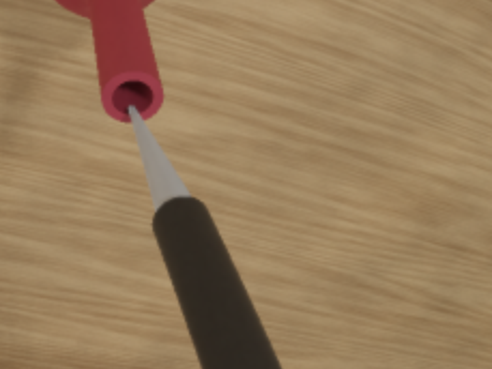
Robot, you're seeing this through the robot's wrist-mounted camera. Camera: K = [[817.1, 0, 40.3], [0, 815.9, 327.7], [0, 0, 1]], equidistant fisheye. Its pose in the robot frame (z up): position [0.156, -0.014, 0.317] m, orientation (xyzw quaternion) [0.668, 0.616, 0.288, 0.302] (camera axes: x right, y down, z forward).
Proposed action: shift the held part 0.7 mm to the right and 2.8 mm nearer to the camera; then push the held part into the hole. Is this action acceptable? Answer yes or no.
No. Tilt the held part's rear end 6 deg to the left and 10 deg further from the camera, pivoting on its tip. Then make that move, and push it straight in.
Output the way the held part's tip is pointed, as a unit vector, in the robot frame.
[0.18, -0.08, -0.98]
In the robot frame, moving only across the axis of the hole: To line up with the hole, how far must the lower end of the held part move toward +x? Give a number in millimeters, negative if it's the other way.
-2.8
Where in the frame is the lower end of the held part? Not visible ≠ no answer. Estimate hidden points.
[131, 108]
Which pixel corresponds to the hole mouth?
[132, 97]
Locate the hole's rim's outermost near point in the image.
[129, 80]
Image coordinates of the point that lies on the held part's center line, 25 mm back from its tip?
[153, 157]
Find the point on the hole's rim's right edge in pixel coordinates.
[153, 94]
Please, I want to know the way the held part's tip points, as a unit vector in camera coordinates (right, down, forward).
[-0.08, -0.62, 0.78]
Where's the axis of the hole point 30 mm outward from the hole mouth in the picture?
[147, 180]
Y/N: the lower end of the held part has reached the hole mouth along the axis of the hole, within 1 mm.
yes
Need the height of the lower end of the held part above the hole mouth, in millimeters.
0.3
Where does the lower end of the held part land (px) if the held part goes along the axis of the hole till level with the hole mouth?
[131, 108]
